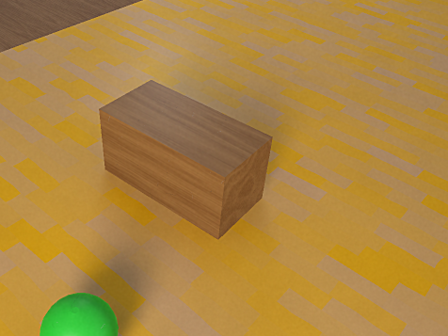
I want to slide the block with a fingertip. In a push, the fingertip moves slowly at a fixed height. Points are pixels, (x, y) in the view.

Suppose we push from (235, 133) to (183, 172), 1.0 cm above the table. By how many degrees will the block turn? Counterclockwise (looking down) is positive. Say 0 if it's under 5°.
0
